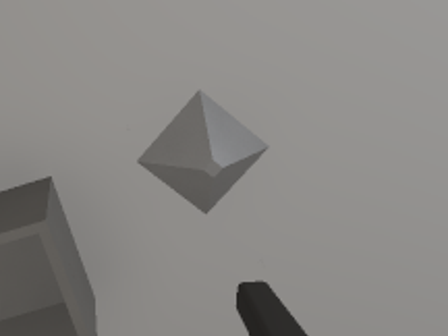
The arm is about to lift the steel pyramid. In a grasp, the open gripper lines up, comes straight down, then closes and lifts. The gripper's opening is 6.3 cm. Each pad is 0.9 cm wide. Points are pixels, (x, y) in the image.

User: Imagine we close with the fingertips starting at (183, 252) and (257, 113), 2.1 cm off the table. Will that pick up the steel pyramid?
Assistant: No.
